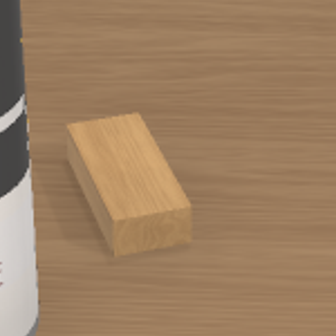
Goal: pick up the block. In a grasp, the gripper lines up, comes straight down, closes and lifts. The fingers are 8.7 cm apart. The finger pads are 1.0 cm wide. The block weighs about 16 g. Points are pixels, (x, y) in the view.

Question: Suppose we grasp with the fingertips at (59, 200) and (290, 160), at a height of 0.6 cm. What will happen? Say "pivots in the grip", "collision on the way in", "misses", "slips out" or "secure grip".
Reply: secure grip
